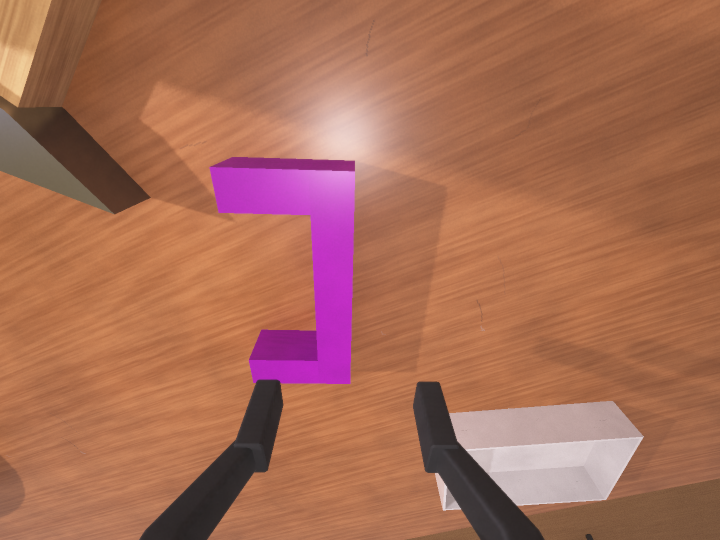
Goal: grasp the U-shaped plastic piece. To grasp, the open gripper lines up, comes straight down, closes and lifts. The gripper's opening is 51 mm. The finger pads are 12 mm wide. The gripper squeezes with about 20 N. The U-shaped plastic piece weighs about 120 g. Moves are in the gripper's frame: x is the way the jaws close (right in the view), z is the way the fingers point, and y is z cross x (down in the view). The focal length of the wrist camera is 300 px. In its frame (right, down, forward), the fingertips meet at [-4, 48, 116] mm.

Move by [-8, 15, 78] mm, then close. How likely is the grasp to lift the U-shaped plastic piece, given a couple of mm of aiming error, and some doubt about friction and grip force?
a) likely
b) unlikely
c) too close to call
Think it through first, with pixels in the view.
Open fingertips: [297, 304] and [377, 306]
Their height above the table: 10 mm
Way in: clear.
The fingers overlap it by 19 mm from their tips.
Width at the pads: 20 mm
Once gripped, the pads press on it head-on.
Weight: about 120 g
Center of mass: [314, 284], 21 mm horizontally from the middle of where it's gripped
The pads can hold that.
Answer: a
